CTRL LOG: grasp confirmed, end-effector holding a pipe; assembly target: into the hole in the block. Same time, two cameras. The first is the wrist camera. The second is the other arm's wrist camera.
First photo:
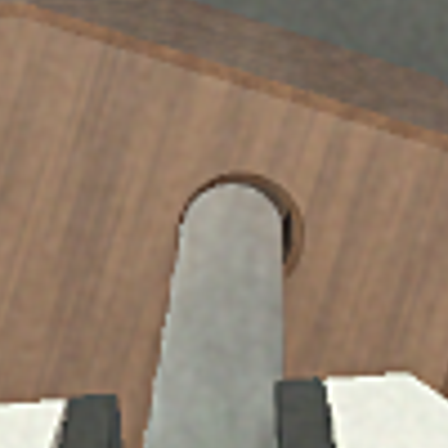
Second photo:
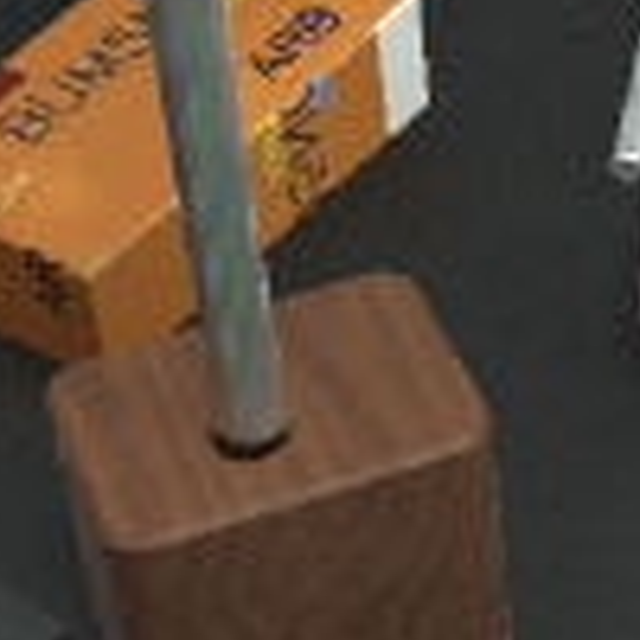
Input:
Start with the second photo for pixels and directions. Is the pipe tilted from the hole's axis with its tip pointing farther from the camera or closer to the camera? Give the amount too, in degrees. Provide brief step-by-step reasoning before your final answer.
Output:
If it were straight, the pipe would be seen about 47° from end-on
It's seen about 48° from end-on
Its tail end leans 48 - 47 = 1° farther from the camera, so its tip points closer to the camera
Final answer: closer, 1°
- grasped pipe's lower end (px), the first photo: (232, 234)
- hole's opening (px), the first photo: (240, 235)
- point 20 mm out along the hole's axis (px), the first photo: (242, 287)
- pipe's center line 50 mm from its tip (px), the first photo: (219, 394)
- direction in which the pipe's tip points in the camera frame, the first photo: [-0.03, -0.13, 0.99]
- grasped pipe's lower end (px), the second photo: (252, 419)
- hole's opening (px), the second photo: (247, 431)
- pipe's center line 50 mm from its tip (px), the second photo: (185, 13)
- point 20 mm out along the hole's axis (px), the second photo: (221, 285)
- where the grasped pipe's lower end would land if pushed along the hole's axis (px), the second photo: (254, 430)
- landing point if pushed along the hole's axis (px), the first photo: (232, 230)
